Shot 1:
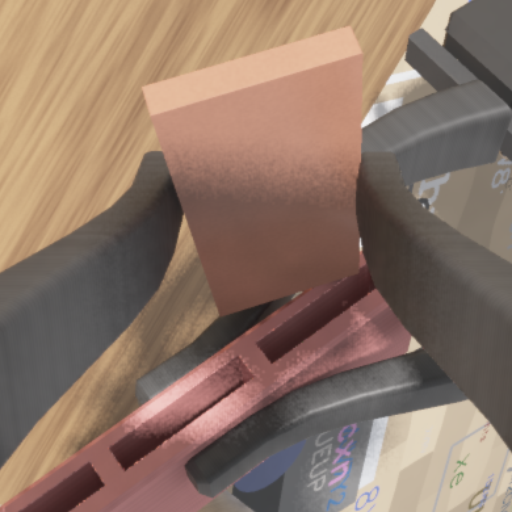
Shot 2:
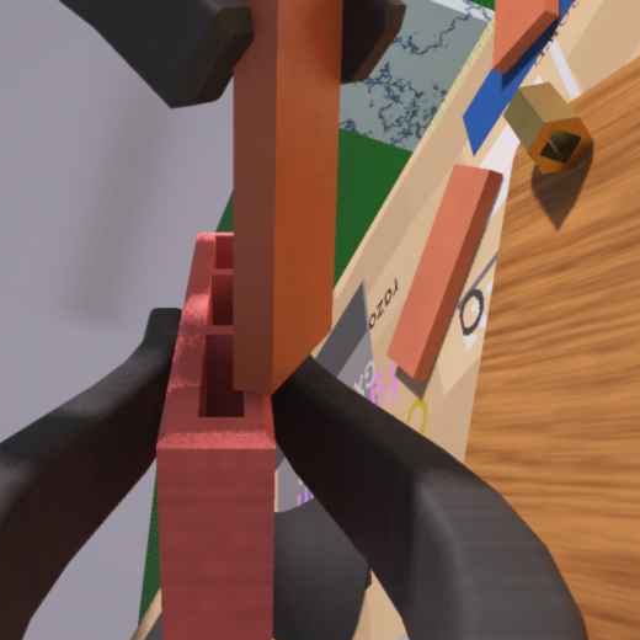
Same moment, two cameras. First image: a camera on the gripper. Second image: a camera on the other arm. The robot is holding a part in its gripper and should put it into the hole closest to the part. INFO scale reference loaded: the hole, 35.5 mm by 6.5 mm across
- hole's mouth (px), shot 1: (323, 309)
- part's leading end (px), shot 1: (286, 284)
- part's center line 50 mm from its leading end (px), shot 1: (270, 182)
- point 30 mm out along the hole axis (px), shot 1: (324, 253)
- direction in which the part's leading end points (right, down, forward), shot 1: [0.07, 0.46, 0.89]
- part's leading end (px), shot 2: (287, 357)
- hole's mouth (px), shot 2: (222, 370)
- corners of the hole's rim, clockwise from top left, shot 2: (205, 333), (242, 333), (244, 416), (197, 416)
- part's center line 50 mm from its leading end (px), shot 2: (294, 24)
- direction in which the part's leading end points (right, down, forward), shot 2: [0.00, 0.95, 0.30]
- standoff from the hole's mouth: 1 mm
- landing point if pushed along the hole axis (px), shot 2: (287, 362)
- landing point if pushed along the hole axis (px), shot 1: (286, 286)
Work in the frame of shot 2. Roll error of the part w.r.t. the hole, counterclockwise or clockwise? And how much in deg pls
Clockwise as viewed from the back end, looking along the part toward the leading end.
clockwise, 19.8°
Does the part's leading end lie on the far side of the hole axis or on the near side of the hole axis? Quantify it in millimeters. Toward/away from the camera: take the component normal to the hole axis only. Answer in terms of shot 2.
far side, 3 mm
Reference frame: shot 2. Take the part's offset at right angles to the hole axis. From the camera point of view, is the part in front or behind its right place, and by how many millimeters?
Behind, 3 mm
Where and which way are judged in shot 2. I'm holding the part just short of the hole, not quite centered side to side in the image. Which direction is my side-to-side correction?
Leftward.
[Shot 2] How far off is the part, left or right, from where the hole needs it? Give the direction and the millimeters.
10 mm right
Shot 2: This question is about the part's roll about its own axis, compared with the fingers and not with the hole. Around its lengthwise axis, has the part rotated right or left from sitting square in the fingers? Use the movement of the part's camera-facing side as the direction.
right
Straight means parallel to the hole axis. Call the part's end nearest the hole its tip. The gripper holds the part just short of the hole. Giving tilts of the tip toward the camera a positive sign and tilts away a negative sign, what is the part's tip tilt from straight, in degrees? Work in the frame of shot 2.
+2.6°
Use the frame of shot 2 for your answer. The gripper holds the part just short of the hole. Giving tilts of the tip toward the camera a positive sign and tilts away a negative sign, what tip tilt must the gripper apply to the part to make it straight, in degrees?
-2.6°
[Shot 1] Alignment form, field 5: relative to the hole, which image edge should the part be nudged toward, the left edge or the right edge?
Right edge
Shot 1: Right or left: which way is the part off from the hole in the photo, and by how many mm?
Left, 9 mm
